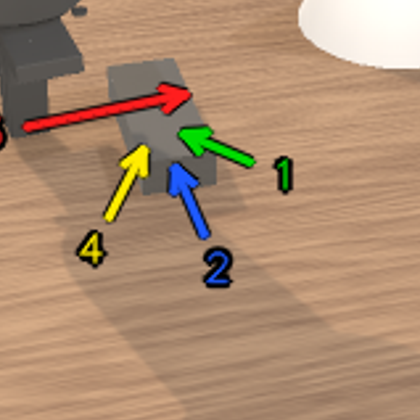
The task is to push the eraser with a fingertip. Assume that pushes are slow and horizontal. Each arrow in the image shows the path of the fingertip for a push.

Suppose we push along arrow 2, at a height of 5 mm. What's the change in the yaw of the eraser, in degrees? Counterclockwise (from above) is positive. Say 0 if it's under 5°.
0
